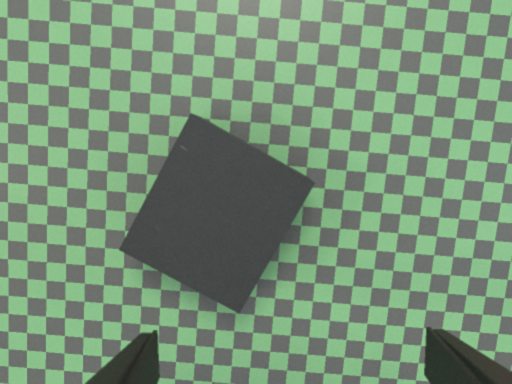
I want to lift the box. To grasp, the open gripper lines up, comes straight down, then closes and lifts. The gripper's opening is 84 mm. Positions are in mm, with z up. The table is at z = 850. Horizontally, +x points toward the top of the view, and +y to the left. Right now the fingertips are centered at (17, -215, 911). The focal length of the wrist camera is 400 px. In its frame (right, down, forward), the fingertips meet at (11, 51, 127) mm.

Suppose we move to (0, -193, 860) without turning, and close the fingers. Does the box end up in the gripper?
No.
